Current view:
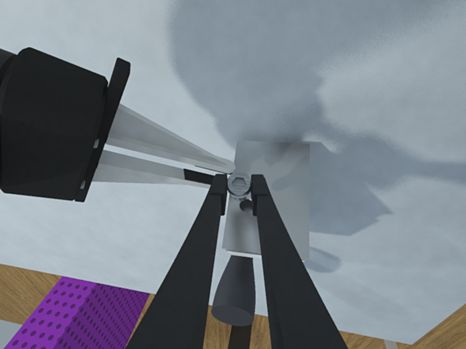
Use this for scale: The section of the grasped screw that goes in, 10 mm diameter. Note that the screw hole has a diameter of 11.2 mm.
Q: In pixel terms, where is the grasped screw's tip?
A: (240, 195)
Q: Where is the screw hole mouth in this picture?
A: (246, 204)
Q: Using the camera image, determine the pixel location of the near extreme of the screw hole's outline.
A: (248, 211)
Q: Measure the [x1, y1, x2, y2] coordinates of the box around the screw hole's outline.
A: [239, 198, 253, 211]
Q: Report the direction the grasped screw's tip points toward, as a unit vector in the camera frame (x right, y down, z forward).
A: [0.05, 0.30, 0.95]
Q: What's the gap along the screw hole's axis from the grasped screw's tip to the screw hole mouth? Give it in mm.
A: Can't tell exactly at this size: roughly 14 to 34 mm. A closer look would help.
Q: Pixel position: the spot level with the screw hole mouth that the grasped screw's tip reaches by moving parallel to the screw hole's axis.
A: (242, 203)
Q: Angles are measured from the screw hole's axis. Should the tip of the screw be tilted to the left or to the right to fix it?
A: The tip should be tilted to the right.
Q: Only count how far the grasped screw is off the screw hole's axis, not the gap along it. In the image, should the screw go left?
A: No
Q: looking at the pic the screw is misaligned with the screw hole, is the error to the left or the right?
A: to the left
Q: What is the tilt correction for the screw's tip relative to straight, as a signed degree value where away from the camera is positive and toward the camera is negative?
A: -7°
